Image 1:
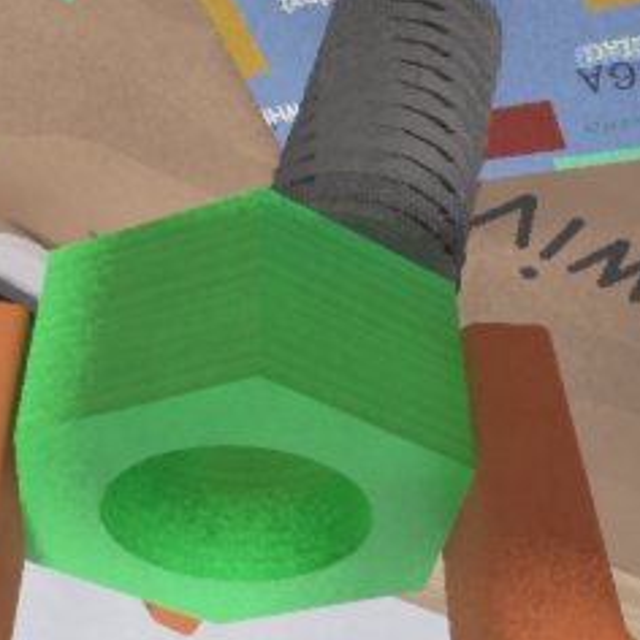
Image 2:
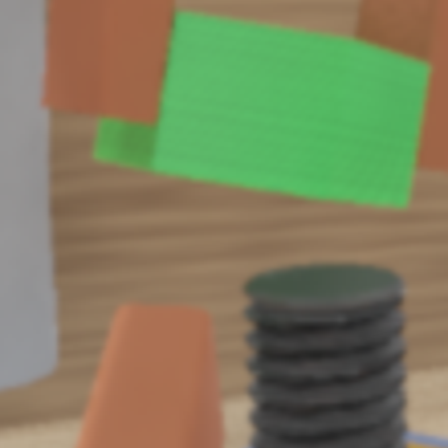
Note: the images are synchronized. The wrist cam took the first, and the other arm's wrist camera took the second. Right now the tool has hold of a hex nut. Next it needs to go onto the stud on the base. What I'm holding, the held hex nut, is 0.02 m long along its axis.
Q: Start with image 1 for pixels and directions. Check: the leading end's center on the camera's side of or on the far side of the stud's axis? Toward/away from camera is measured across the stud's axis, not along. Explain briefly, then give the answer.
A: Image 1: leading end at [243, 336], stud at [349, 279]
Image 2: leading end at [250, 183], stud at [323, 279]
Let g be the gap along the axis, d the offset away from image 1's camera, and s the offset to the right in image 1
s ≈ -9.1 mm
In image 1 it looks 8.3 mm out along the axis: 0.78 g + 0.63 d + 0.03 s = 8.3
In image 2 it looks 13.7 mm out along the axis: 0.97 g - 0.2 d + 0.09 s = 13.7
Solving: g = 14.2 mm, d = -3.9 mm
So: camera's side
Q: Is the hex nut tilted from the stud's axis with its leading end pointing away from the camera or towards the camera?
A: away
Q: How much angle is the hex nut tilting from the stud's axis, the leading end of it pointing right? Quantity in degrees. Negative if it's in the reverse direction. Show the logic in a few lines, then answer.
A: Leading end at [243, 336]
20 mm back along its center line: [235, 515]
If it were straight, that would be at [185, 509]
The difference has a component of 49.9 px right
At about 11.12 px/mm, that's 49.9 / 11.12 = 4.5 mm
Its tail end leans asin(4.5 / 20) = 13° that way, so its leading end points left
So: -13
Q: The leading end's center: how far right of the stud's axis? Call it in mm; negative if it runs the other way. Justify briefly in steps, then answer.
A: Leading end at [243, 336], stud at [349, 279]
Gap along the axis ≈ 14.1 mm
Pushed straight on, it lands at [276, 234]
Its miss has a component of 83.1 px left
Scale that way ≈ 9.17 px/mm
Offset = 83.1 / 9.17 = 9.1 mm
So: -9.1
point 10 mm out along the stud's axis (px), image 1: [330, 351]
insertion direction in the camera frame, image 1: [0.27, -0.71, 0.65]
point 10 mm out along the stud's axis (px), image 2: [321, 210]
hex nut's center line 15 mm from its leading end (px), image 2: [267, 77]
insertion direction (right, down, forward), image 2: [0.03, 0.99, 0.17]
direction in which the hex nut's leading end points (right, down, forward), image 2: [-0.16, 0.99, 0.03]
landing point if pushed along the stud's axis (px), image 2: [254, 281]
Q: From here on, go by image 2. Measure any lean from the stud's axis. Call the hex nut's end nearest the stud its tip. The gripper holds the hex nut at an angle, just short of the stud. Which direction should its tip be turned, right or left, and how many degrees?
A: Right, 11 degrees
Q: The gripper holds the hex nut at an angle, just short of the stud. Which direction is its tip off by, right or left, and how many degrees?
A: Left, 11 degrees
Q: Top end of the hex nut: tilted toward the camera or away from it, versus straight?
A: Away
